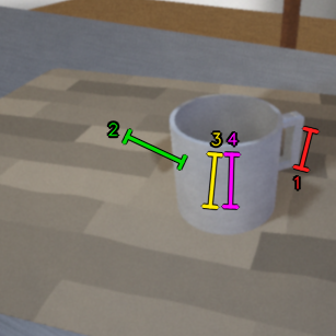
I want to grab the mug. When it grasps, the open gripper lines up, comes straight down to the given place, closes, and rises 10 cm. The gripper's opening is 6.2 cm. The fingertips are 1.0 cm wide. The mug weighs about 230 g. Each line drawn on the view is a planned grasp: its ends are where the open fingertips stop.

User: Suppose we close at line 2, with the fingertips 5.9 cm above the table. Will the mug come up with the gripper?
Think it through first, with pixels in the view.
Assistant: Open fingertips: (127, 136) and (182, 162)
Way in: a finger hits the mug at (183, 132).
Answer: No
